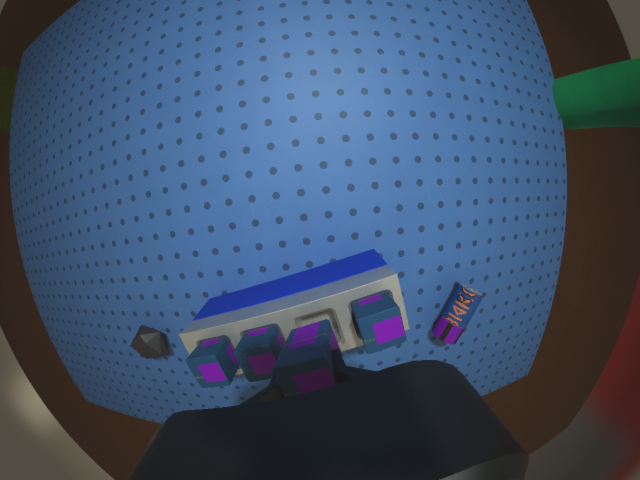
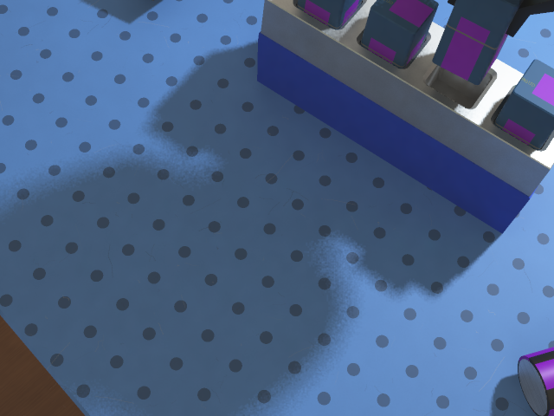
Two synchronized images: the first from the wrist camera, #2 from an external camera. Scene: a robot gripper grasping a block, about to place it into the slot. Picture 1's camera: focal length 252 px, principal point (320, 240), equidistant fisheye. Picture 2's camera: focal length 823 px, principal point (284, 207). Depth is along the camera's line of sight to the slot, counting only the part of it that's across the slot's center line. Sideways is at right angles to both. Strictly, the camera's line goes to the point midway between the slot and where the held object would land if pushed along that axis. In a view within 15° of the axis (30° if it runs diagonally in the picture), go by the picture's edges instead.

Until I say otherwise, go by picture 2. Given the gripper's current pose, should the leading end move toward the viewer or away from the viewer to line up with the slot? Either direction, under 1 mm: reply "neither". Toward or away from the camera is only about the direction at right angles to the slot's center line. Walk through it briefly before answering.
Picture 2: leading end at (464, 59), slot at (460, 77)
Picture 1: leading end at (316, 341), slot at (318, 332)
Let g be the gap along the axis, d the offset away from picture 2's camera, and s the offset to the right in picture 2
s ≈ -1.8 mm
In picture 2 it looks 8.6 mm out along the axis: 0.66 g + 0.75 d = 8.6
In picture 1 it looks 6.4 mm out along the axis: 0.47 g - 0.79 d - 0.39 s = 6.4
Solving: g = 12.7 mm, d = 0.3 mm
Answer: neither

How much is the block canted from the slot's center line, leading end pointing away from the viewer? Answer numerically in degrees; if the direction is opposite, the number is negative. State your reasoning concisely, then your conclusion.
If it were straight, the block would be seen about 42° from end-on
It's seen about 49° from end-on
Its rear end leans 49 - 42 = 7° away from the viewer, so its leading end points toward the viewer
Answer: -7

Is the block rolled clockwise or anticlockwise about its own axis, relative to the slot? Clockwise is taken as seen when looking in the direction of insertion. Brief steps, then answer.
Across its leading end, its midline runs from (442, 48) to (486, 71)
Matched to the slot, that would run from (442, 47) to (486, 71)
So it's rolled about 2° anticlockwise
Answer: anticlockwise
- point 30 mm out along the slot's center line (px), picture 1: (318, 355)
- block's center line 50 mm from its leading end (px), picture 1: (307, 383)
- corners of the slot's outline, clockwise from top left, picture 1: (293, 320), (332, 309), (343, 342), (306, 352)
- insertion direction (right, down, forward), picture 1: [0.00, -0.12, 0.99]
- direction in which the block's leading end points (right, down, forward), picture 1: [0.06, -0.02, 1.00]
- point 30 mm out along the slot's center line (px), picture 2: (478, 39)
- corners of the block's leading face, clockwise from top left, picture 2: (452, 34), (496, 57), (477, 85), (432, 62)
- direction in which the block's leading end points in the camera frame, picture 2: [-0.14, 0.57, 0.81]
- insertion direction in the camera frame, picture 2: [-0.10, 0.47, 0.88]
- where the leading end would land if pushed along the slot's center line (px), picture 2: (457, 75)
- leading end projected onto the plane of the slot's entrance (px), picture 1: (316, 332)
